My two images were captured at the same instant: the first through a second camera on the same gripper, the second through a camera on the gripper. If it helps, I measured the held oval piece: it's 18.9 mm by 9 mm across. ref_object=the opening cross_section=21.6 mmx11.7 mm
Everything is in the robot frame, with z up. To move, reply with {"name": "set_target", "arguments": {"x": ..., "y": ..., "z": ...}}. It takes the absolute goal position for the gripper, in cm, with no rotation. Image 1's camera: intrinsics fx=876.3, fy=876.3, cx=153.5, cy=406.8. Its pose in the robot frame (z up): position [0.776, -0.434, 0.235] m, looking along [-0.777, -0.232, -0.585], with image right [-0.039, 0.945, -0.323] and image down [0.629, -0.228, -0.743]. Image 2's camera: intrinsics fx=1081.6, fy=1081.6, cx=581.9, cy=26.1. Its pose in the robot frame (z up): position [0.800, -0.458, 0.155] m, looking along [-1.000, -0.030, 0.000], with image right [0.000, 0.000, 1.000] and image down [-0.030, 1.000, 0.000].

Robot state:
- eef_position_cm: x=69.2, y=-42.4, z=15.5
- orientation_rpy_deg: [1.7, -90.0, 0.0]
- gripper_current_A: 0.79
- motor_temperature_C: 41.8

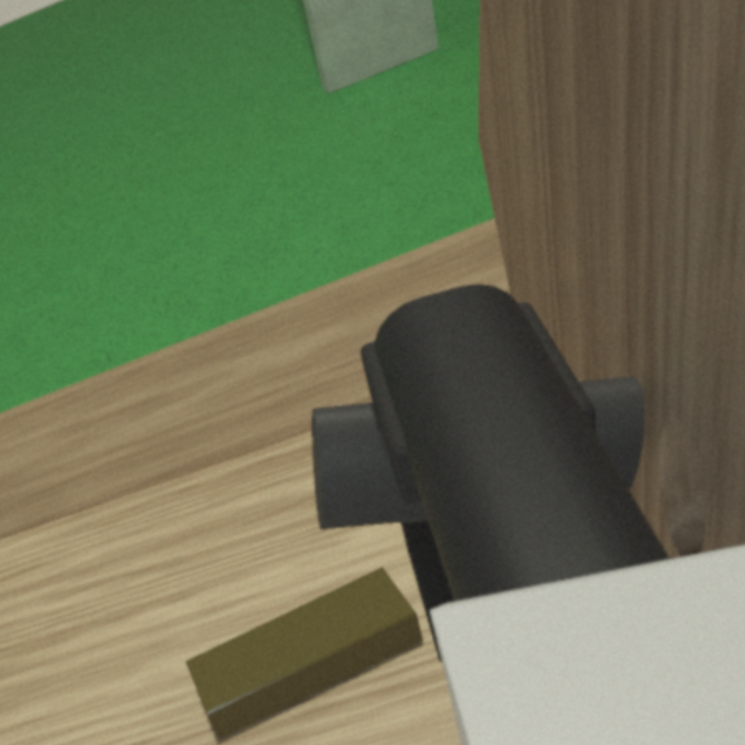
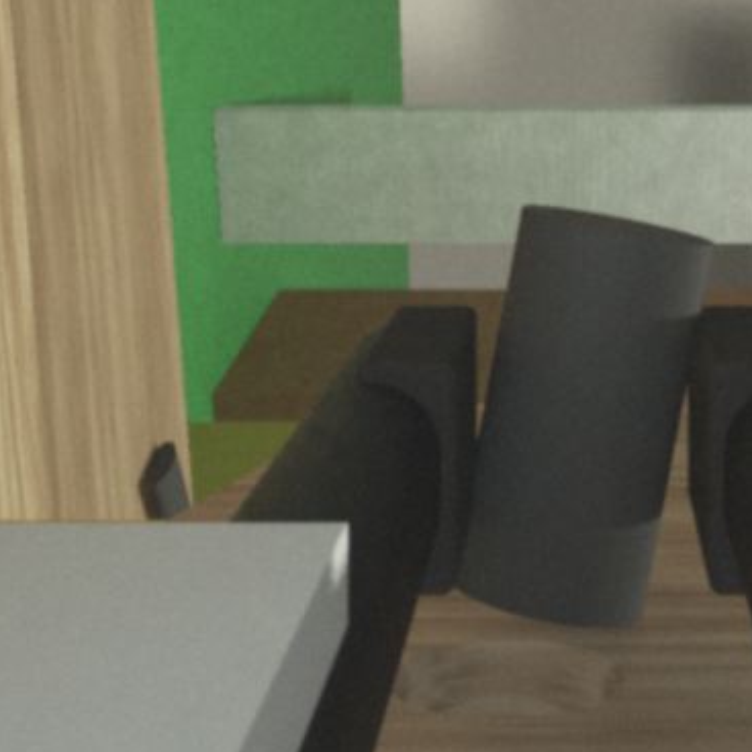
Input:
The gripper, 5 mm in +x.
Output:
{"name": "set_target", "arguments": {"x": 69.7, "y": -42.4, "z": 15.5}}
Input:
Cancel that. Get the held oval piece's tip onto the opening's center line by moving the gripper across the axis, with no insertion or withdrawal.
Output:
{"name": "set_target", "arguments": {"x": 69.8, "y": -42.4, "z": 15.1}}
